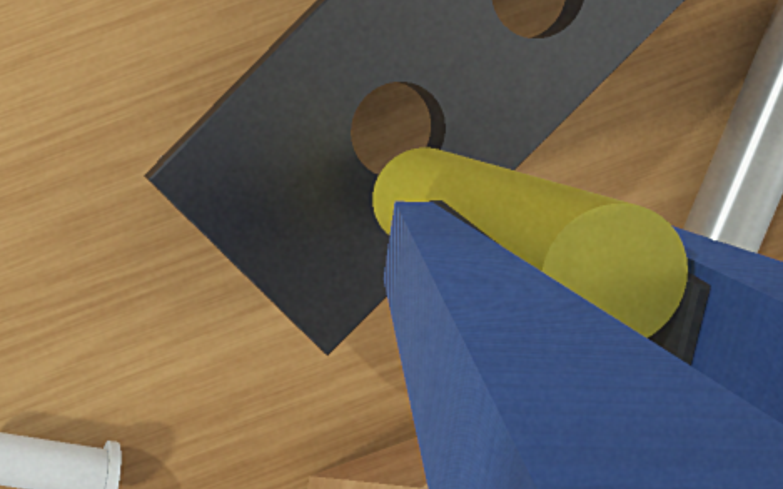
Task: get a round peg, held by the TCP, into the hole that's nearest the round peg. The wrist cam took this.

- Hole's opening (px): (398, 130)
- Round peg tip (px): (422, 197)
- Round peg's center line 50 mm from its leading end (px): (586, 265)
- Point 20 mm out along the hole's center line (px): (448, 139)
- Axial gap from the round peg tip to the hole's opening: 11 mm
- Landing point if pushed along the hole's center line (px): (396, 188)
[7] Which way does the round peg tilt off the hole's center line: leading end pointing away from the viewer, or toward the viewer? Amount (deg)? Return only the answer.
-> Away, 1.4°
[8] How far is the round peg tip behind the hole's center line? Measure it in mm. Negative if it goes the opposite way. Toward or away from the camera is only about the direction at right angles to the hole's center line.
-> 3
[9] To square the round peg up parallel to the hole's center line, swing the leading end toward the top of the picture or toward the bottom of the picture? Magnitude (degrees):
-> Down, 1.7°
